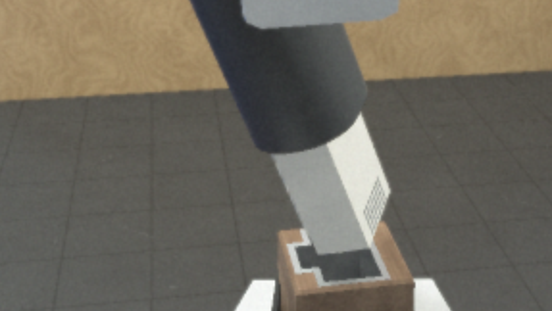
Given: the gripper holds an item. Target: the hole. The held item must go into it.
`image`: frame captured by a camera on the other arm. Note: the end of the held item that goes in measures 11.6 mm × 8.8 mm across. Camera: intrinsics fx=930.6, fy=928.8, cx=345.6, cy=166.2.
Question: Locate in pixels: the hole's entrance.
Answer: (343, 253)
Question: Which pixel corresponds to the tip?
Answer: (355, 223)
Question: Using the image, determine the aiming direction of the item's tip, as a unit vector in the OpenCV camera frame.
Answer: [0.33, 0.82, 0.47]
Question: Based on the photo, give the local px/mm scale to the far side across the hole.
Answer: 4.2
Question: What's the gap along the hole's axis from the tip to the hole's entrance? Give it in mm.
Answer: 4 mm
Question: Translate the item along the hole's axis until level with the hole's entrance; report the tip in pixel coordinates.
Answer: (355, 252)
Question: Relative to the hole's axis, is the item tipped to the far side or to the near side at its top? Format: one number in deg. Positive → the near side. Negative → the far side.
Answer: 4
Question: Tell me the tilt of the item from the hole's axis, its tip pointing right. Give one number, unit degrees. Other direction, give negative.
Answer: 20
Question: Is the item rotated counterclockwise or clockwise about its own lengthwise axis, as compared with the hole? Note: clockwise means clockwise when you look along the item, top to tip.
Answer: Clockwise
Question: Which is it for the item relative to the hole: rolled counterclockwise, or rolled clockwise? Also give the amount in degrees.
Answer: 27° clockwise
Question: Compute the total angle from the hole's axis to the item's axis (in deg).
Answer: 20
